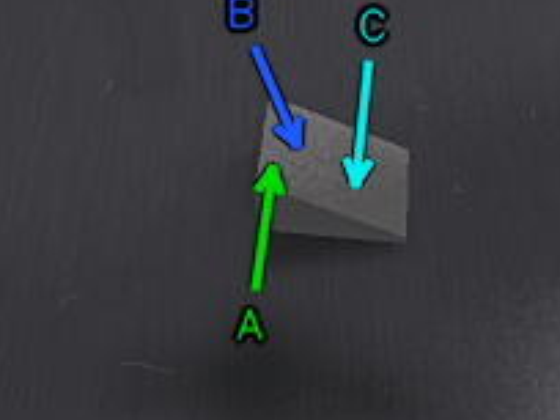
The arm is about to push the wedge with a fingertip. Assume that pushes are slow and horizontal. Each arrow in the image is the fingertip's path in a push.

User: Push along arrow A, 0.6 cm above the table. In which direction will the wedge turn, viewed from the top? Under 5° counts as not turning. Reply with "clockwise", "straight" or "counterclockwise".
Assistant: clockwise

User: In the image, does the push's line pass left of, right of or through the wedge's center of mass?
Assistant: Left of it

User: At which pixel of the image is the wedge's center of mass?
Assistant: [317, 174]

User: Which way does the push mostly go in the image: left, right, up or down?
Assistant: up

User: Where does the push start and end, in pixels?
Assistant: From [255, 287] to [272, 168]
